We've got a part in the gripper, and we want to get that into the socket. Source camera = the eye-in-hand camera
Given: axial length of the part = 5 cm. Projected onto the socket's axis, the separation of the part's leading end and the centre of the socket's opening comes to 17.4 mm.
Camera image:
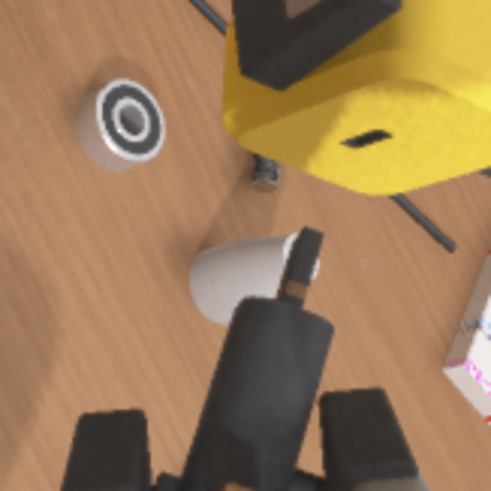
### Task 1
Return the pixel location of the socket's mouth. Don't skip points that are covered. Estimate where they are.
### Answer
[366, 139]

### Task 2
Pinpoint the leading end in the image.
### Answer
[308, 237]

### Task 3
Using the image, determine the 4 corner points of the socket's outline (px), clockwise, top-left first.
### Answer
[337, 142], [378, 128], [396, 135], [355, 149]

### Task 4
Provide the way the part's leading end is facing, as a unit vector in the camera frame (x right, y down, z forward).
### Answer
[0.29, -0.86, 0.42]

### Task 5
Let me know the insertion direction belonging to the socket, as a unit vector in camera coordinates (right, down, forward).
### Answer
[0.05, -0.92, 0.40]

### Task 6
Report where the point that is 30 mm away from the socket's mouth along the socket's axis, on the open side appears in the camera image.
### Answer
[364, 370]

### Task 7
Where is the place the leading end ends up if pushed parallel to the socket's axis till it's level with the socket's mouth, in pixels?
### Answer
[312, 100]

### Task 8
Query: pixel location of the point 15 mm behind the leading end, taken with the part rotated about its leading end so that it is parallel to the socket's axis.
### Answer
[304, 366]

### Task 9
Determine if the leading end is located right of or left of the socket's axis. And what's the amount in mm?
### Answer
6.9 mm left

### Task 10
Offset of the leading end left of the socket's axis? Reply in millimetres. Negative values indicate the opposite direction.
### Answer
6.9

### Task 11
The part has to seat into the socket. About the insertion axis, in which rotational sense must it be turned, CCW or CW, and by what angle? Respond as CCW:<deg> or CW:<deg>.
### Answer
CW:31

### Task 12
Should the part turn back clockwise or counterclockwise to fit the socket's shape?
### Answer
clockwise

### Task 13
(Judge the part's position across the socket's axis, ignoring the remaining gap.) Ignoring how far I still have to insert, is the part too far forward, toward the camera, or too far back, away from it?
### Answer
It's too far forward.

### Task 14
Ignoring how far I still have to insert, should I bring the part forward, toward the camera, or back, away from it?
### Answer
I should bring it back.

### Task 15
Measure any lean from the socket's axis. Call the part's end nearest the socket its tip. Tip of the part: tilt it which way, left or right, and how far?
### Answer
14° to the left

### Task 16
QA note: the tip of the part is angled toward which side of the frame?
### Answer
Right
